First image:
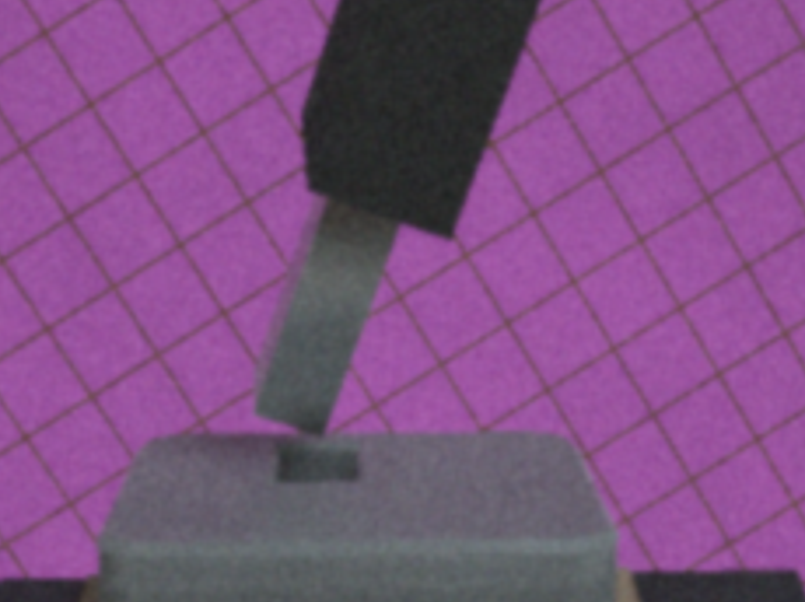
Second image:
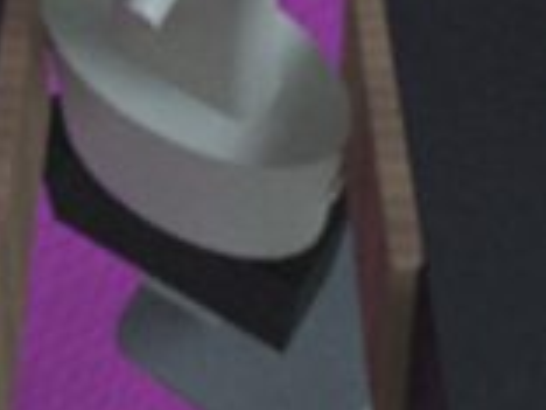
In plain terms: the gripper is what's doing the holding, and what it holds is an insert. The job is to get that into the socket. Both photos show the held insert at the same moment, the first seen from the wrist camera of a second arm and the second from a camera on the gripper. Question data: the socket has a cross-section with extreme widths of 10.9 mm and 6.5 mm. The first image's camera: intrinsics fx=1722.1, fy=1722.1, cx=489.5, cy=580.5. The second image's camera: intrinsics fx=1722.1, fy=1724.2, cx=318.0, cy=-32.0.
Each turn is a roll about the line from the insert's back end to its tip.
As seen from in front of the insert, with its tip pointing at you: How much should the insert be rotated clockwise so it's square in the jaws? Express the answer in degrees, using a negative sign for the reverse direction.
31
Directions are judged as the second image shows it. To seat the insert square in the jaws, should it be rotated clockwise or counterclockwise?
counterclockwise
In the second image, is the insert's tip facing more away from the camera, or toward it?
away
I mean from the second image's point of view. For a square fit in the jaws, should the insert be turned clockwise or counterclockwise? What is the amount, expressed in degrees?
counterclockwise, 31°
